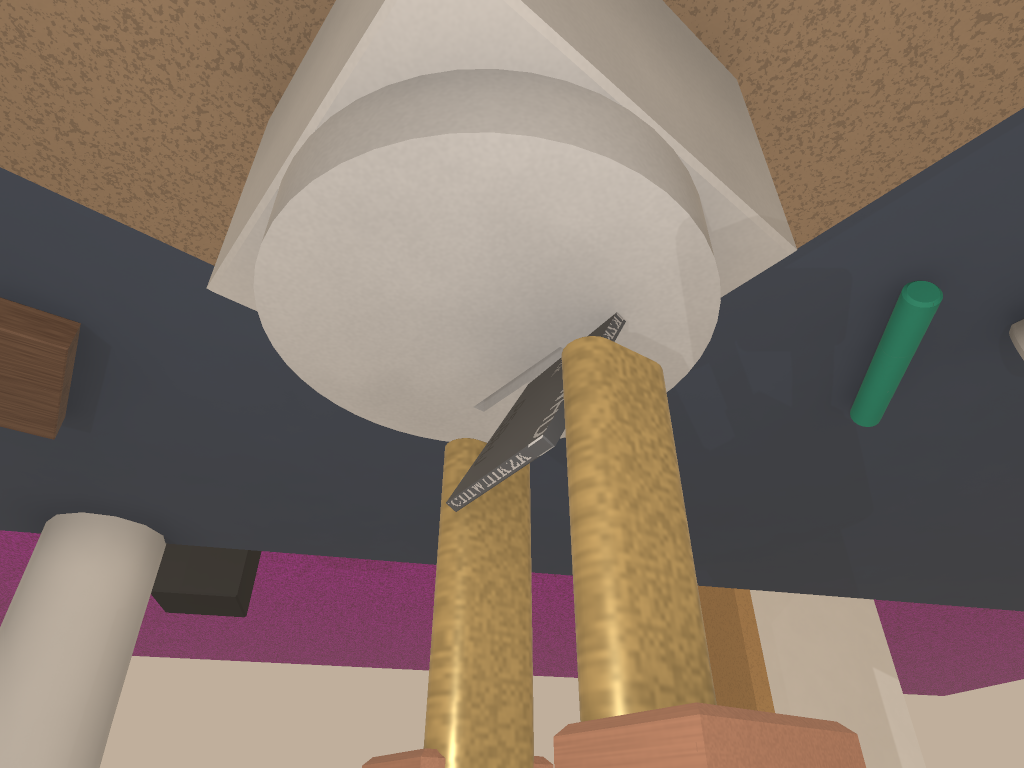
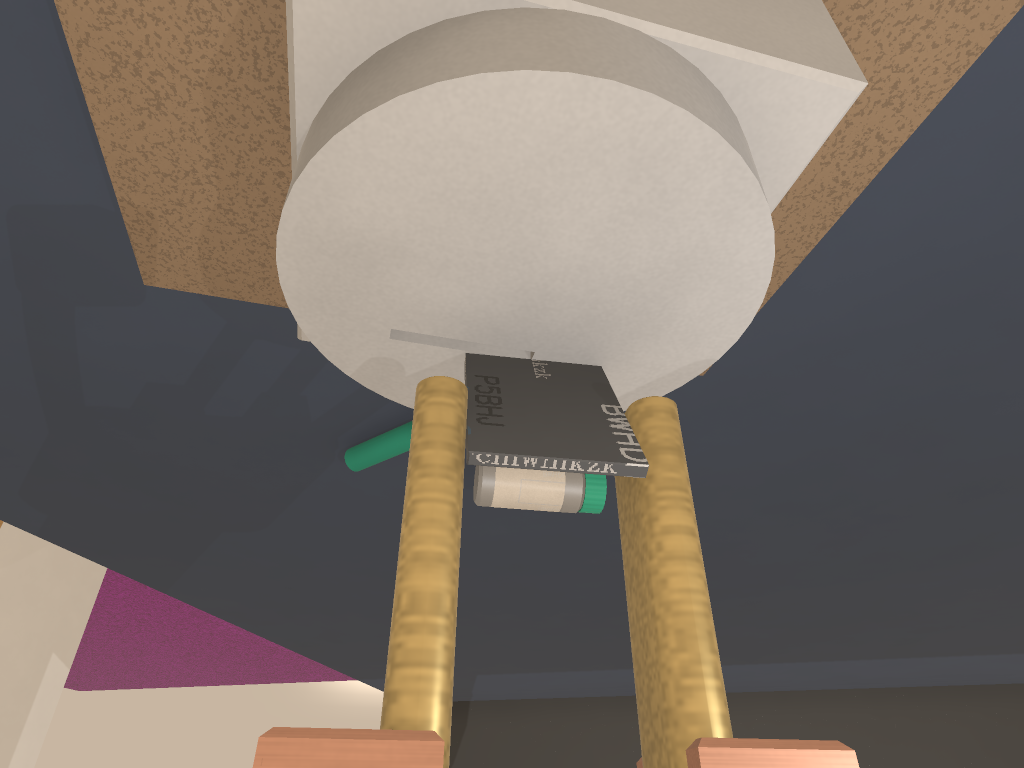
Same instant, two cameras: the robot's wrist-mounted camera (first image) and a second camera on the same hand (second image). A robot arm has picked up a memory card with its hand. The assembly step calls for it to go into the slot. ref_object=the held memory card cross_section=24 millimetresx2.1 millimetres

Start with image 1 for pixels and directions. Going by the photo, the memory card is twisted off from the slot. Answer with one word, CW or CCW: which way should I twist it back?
CW
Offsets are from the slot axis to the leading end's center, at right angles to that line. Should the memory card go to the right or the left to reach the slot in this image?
The left
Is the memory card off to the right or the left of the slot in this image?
The right
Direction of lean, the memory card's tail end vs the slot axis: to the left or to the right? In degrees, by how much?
22.5 deg left
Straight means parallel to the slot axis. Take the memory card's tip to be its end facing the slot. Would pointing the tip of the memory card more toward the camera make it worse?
No
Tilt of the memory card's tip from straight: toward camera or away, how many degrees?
Away, 19.1°
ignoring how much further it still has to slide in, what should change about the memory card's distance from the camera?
make it farther
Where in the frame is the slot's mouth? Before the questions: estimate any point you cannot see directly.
(519, 381)
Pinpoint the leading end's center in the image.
(573, 354)
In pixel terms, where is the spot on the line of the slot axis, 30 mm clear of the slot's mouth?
(519, 537)
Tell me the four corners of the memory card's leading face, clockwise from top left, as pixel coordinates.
(528, 383), (617, 311), (626, 320), (536, 391)
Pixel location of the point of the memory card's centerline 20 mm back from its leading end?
(528, 424)
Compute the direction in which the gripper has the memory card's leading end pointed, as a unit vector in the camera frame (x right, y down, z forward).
[0.41, -0.57, 0.72]
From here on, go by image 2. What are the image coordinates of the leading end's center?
(533, 364)
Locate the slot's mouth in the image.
(463, 345)
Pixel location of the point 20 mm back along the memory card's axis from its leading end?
(547, 420)
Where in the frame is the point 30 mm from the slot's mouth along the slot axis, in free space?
(453, 510)
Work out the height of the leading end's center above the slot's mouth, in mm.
0.6
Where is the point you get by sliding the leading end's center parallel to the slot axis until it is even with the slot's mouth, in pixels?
(533, 361)
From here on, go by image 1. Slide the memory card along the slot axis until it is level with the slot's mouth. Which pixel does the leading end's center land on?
(573, 351)
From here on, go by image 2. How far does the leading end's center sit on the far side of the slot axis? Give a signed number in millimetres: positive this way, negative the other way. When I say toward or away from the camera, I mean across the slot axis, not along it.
4.2
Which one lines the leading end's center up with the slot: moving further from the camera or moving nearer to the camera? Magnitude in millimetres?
4.2 mm nearer
